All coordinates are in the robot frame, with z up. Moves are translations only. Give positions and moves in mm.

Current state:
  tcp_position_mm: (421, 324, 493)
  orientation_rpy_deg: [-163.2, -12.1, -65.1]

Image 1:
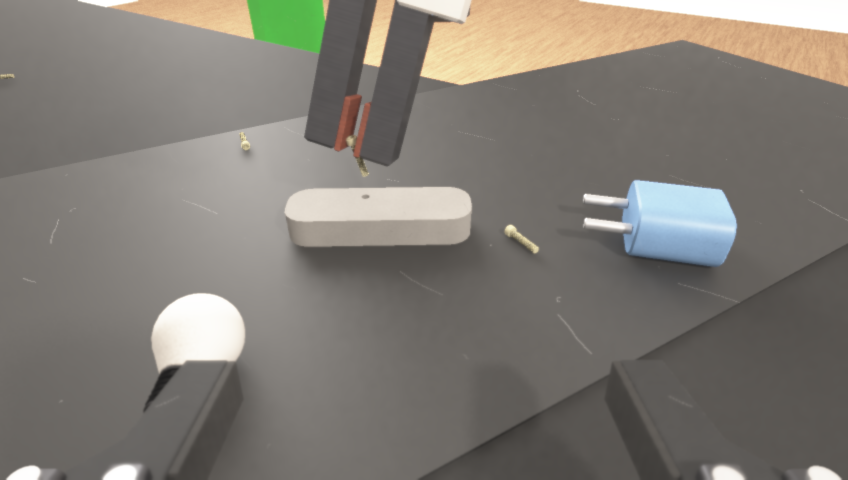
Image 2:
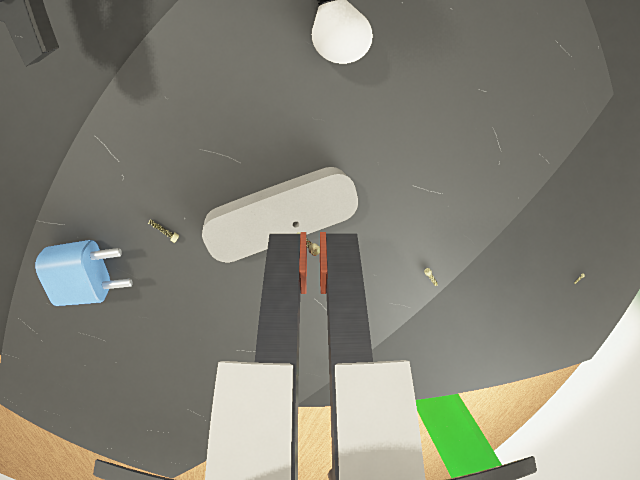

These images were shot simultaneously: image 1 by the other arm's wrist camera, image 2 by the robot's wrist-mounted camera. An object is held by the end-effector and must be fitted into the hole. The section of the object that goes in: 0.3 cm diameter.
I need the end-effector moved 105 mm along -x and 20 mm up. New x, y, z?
(316, 324, 513)
